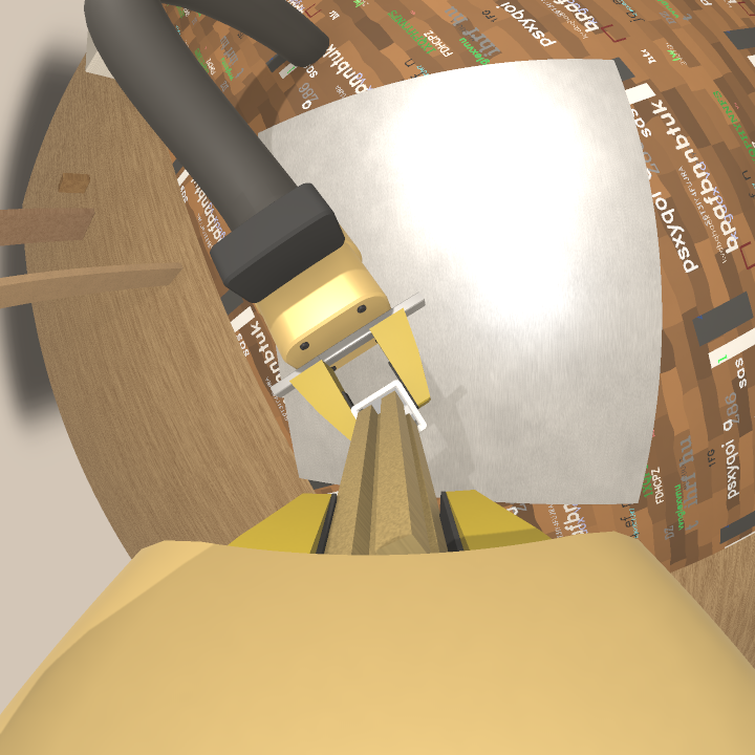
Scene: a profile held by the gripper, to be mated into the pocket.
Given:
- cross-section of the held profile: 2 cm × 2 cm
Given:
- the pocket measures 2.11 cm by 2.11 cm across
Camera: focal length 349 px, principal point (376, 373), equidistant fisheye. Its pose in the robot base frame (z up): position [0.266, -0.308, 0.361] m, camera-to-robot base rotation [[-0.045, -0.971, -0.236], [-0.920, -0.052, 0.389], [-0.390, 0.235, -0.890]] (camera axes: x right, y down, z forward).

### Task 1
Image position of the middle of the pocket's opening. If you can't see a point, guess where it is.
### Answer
(388, 417)

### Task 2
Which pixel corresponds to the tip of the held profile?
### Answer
(387, 419)

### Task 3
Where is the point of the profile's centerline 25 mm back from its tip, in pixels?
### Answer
(388, 438)

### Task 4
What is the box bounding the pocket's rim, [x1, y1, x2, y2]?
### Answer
[358, 387, 419, 447]

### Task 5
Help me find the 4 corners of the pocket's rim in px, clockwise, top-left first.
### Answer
(358, 410), (395, 387), (419, 424), (381, 447)

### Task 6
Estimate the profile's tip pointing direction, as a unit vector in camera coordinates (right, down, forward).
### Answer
[0.02, -0.18, 0.98]

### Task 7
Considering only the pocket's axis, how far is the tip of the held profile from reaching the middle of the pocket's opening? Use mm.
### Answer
Unclear when looking along the axis: about 0 to 17 mm. A look from the side would settle it.

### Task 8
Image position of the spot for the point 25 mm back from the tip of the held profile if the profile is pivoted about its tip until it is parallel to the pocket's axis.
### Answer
(386, 427)

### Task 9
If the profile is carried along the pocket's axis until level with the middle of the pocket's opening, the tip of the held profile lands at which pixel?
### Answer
(387, 418)

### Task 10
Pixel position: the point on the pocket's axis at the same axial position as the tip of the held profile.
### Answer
(388, 419)

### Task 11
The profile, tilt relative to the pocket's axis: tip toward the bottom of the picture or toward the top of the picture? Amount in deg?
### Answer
11.0° up

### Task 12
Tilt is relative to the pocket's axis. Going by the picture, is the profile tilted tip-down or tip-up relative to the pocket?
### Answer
tip-up

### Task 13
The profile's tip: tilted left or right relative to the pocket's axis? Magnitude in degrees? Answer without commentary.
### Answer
1.3° left

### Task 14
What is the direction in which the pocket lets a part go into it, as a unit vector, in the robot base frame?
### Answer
[-0.24, 0.34, -0.91]

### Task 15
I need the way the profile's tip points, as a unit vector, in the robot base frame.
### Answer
[-0.05, 0.37, -0.93]

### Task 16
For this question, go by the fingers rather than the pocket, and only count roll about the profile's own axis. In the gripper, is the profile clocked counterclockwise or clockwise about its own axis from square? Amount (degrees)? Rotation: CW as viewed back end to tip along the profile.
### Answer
30.4° counterclockwise

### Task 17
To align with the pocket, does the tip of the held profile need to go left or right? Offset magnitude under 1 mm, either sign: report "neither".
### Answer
neither

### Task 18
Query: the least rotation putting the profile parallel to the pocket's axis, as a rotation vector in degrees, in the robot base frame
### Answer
[-1, 10, 4]
